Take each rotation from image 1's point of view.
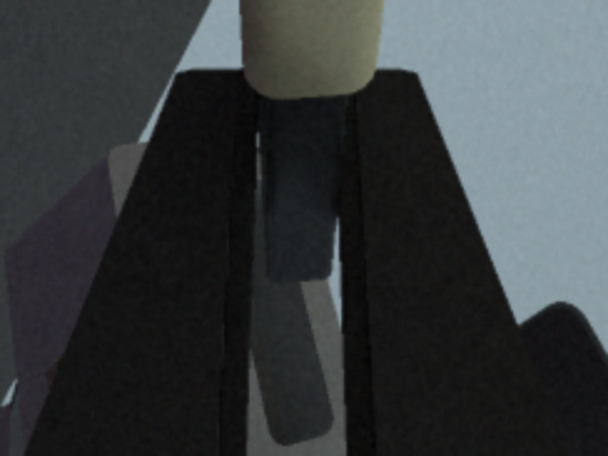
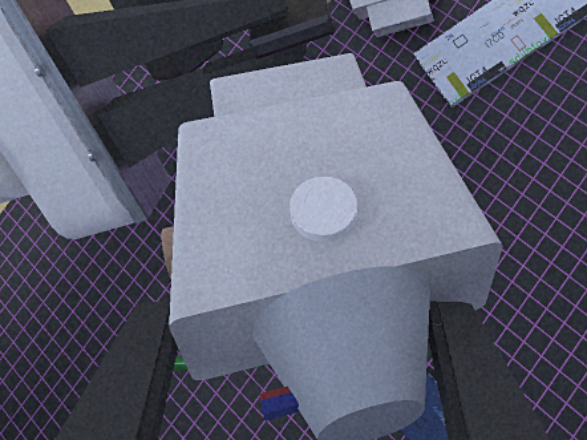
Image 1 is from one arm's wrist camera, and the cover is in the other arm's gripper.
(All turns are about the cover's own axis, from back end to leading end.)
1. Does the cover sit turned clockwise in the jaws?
Yes
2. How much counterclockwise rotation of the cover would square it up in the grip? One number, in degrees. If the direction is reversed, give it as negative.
3
